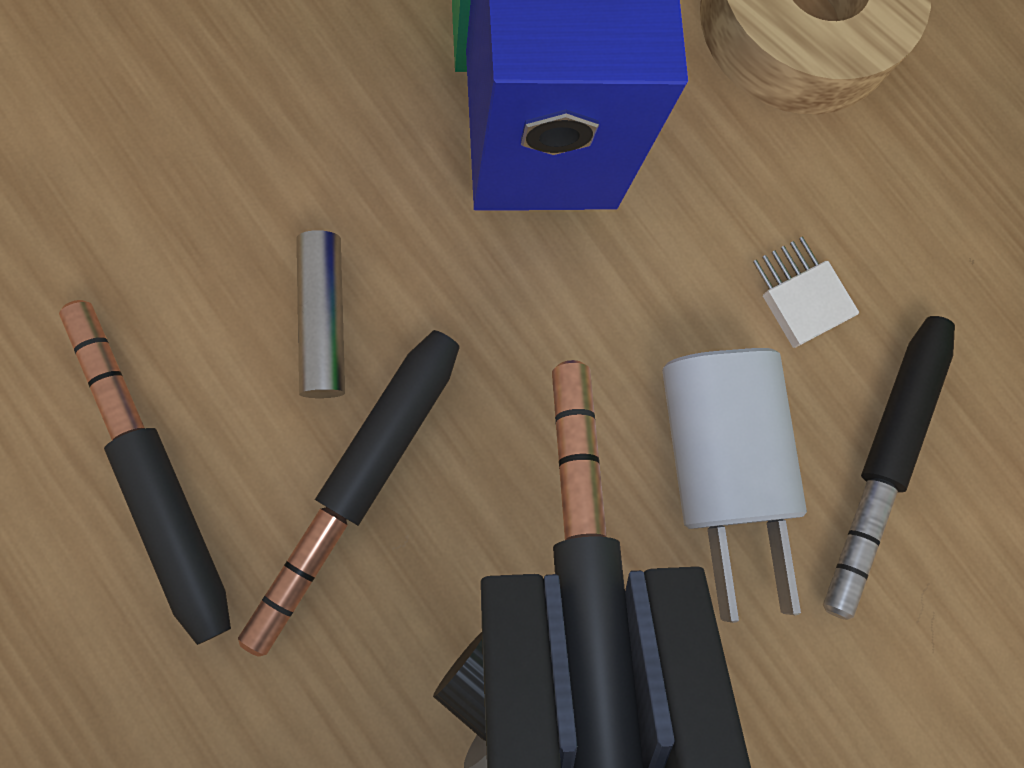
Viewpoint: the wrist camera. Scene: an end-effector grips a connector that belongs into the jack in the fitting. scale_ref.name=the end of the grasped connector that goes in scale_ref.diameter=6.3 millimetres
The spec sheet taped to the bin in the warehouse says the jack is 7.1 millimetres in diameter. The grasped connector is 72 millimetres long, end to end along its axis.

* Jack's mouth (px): [559, 137]
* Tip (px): [570, 366]
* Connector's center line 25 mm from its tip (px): [583, 513]
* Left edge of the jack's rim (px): [539, 138]
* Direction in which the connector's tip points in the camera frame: [-0.05, -0.91, 0.41]
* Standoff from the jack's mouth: 40.8 mm
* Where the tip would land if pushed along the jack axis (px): [554, 138]
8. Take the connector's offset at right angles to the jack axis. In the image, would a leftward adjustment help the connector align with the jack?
No
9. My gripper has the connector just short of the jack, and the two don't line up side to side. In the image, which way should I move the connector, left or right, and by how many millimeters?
Right, 0.8 mm
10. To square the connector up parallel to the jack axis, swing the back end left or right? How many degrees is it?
1° left
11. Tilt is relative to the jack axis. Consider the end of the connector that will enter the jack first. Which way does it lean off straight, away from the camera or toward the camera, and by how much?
Away from the camera, 13°
